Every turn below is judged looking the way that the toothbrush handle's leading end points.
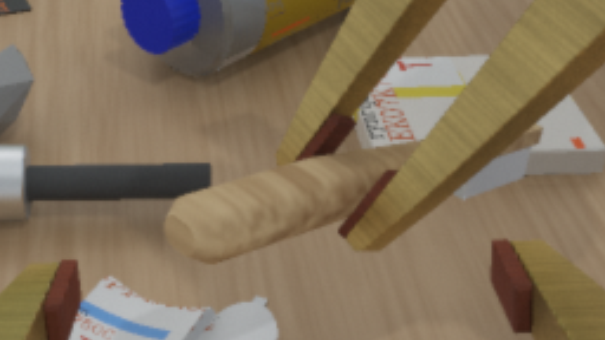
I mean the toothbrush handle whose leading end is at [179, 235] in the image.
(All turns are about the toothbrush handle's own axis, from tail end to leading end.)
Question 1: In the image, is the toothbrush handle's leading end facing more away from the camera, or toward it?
toward

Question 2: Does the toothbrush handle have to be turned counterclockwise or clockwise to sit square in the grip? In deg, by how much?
counterclockwise, 17 deg
